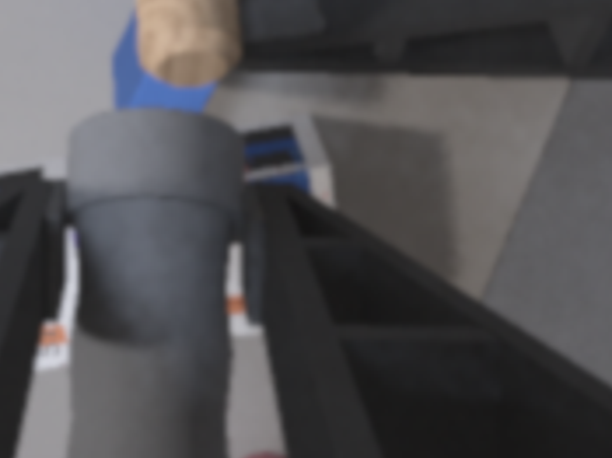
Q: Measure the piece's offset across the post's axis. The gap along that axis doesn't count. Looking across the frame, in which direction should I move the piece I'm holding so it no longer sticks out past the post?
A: To the right.
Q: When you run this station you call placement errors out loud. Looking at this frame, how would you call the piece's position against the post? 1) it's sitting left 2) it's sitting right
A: 1
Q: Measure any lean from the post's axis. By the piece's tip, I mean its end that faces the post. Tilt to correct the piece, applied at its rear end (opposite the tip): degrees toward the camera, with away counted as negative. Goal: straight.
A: 8.7°
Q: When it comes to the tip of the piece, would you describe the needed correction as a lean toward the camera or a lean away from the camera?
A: Away
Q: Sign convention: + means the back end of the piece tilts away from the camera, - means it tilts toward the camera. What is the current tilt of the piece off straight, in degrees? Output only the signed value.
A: +8.7
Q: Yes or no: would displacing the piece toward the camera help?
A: Yes
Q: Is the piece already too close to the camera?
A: No
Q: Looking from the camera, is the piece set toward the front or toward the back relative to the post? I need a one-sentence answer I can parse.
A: It is set toward the back.
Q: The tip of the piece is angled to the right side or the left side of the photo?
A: It is angled to the right side.
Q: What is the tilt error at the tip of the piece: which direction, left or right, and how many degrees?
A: Right, 4.4°
